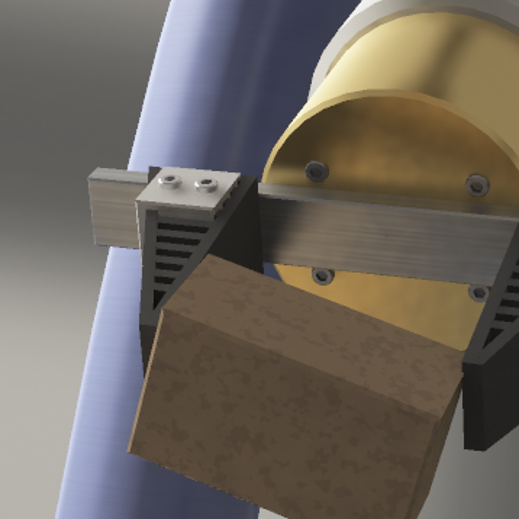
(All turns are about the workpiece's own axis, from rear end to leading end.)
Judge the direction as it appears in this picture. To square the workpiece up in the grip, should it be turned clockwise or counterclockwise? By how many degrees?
counterclockwise, 16.3°
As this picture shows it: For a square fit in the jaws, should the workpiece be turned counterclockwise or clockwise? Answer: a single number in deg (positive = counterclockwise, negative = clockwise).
16.3
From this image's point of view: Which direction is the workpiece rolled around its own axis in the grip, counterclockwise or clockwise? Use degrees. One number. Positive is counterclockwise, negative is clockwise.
-16.3
